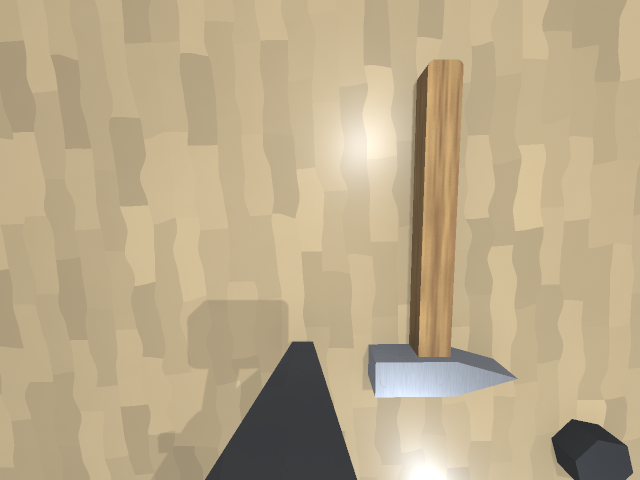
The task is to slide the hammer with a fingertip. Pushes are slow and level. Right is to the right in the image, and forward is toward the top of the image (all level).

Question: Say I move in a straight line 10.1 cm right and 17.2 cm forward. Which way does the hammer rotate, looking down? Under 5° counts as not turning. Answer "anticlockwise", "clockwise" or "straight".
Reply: clockwise

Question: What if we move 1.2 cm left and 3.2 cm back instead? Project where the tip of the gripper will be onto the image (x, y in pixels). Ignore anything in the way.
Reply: (285, 391)
